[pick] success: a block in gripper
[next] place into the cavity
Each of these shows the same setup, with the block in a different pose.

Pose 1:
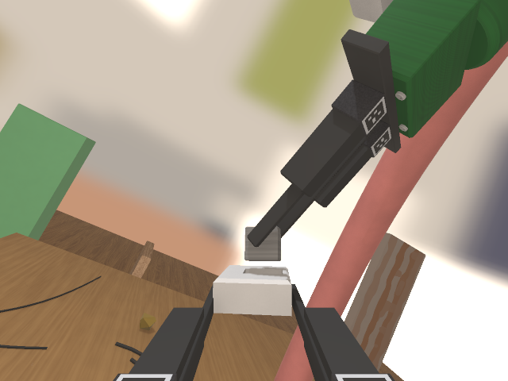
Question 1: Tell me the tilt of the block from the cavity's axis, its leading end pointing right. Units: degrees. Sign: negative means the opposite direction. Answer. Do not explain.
0

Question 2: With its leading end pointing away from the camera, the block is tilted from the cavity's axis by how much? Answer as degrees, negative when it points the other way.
-12
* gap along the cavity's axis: 7.0 mm

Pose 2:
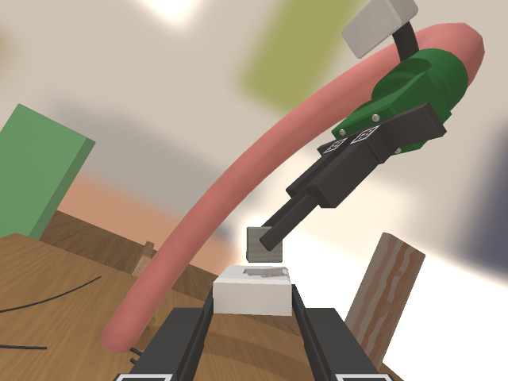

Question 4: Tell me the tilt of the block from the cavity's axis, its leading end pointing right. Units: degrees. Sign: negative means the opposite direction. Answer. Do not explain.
0

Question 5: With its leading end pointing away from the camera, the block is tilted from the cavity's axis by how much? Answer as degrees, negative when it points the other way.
0
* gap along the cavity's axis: 7.0 mm

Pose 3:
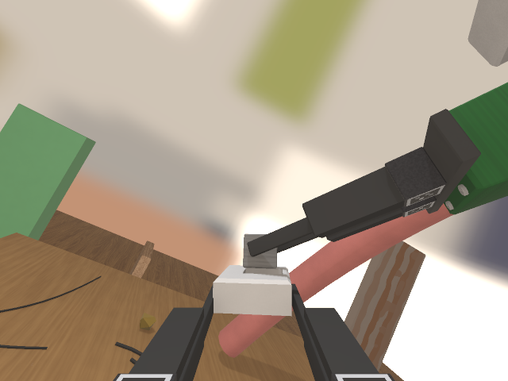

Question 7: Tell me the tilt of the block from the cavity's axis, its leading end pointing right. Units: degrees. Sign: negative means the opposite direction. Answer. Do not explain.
-1

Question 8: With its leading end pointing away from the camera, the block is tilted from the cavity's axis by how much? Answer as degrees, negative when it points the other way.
-8
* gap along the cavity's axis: 1.9 mm

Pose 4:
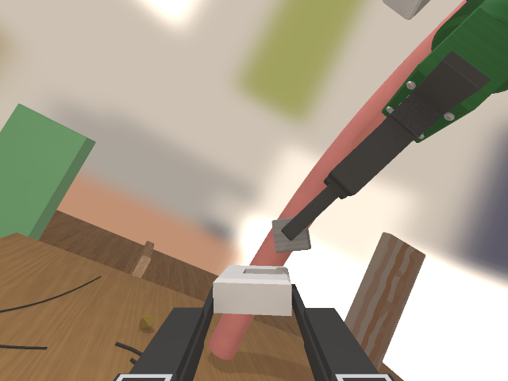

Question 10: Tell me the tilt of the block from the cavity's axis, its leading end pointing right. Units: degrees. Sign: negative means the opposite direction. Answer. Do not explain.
8

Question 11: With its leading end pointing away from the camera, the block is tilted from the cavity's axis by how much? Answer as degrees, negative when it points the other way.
-6
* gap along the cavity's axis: 12.7 mm

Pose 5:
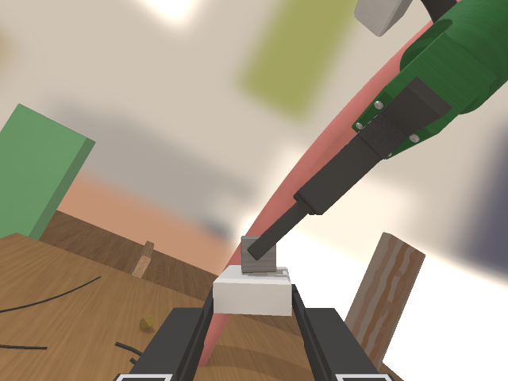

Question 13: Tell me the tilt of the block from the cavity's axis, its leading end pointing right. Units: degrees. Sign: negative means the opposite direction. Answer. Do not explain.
1

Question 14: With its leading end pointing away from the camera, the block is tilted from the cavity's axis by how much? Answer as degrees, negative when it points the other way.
2
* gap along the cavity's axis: 1.3 mm

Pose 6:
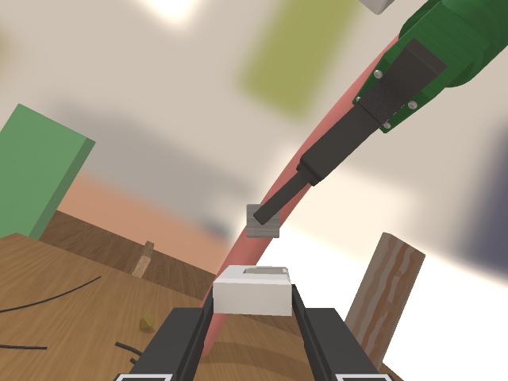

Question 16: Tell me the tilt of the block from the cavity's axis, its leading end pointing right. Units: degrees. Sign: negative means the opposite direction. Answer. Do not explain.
0

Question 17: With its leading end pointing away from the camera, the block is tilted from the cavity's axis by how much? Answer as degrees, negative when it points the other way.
0
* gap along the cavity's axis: 21.1 mm

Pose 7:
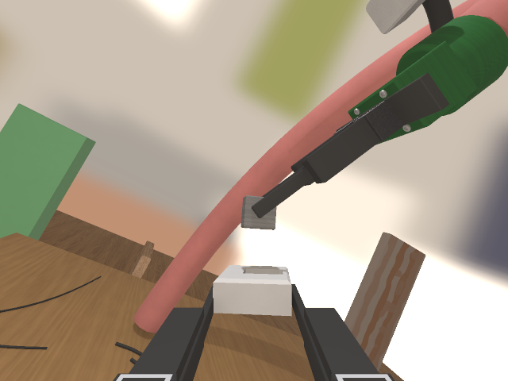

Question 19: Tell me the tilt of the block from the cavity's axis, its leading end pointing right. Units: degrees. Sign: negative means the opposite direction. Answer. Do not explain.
-4

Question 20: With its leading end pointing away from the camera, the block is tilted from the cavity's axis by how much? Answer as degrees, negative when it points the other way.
-4
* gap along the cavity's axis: 26.0 mm

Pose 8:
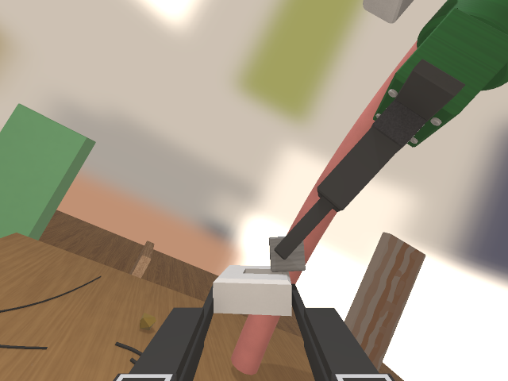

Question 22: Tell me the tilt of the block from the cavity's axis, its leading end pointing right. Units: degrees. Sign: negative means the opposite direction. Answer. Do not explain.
4

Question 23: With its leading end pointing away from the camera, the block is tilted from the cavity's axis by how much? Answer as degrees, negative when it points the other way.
-2
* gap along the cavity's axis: 0.9 mm
